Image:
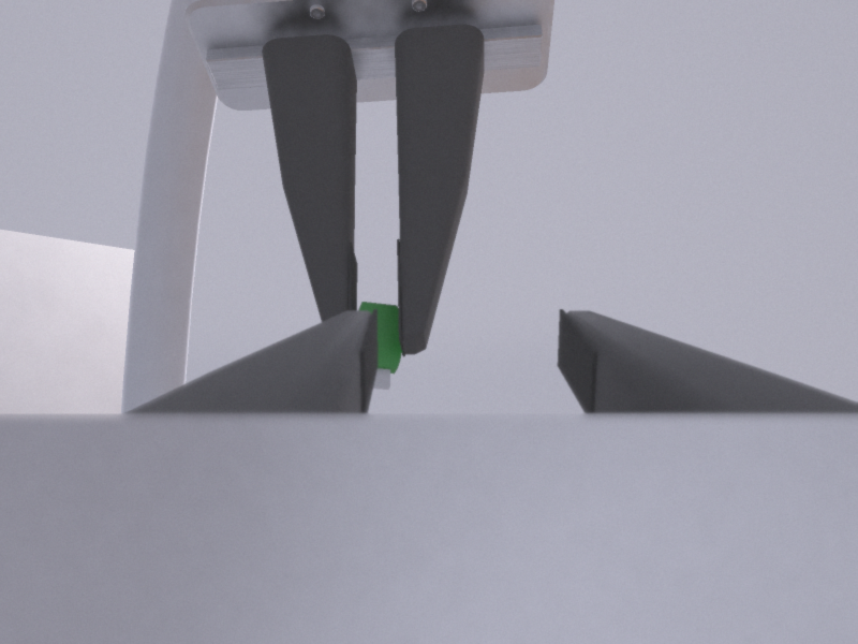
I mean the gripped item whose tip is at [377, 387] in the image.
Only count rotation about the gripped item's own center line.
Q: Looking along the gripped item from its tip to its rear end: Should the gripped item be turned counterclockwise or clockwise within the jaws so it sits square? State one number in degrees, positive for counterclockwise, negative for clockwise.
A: 19
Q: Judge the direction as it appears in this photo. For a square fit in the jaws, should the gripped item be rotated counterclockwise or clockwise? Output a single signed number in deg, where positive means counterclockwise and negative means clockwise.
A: 19
